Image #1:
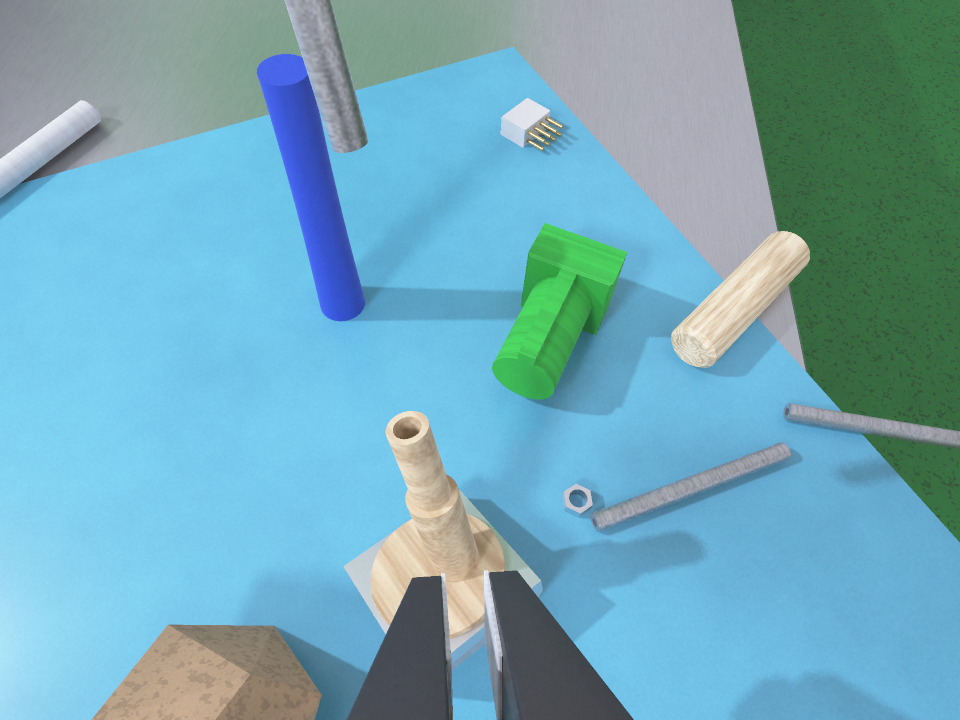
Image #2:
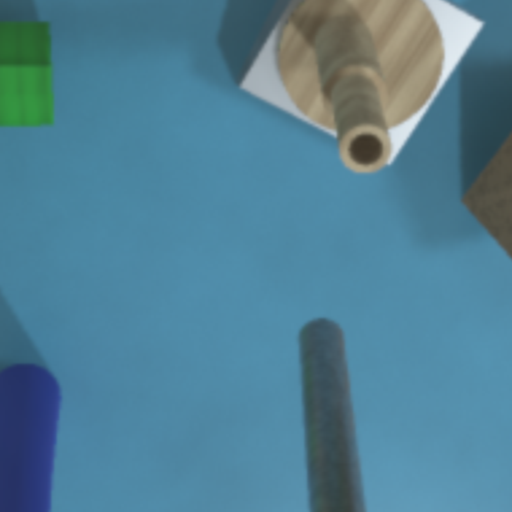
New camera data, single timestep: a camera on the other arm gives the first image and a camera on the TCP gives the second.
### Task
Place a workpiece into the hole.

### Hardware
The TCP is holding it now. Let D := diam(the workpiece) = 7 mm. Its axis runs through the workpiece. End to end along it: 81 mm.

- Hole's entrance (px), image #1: [407, 427]
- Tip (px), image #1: [349, 143]
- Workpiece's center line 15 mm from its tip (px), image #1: [325, 59]
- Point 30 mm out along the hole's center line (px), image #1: [373, 335]
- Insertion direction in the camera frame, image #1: [0.16, 0.72, 0.68]
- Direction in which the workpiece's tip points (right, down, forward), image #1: [0.13, 0.71, 0.69]
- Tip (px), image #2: [321, 338]
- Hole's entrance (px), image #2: [365, 149]
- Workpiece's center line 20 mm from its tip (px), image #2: [328, 416]
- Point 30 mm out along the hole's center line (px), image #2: [380, 218]
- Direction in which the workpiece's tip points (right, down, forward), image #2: [-0.10, -0.42, 0.90]
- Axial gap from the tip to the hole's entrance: 66.3 mm
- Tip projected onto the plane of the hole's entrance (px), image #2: [303, 154]
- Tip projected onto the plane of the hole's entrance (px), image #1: [427, 390]
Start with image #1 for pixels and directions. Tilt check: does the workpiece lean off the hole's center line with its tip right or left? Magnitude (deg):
Left, 1.2 degrees
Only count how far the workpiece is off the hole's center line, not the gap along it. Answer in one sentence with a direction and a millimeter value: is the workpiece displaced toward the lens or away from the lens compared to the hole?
It is displaced 10.1 mm away from the lens.
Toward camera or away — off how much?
10.1 mm away from the camera.
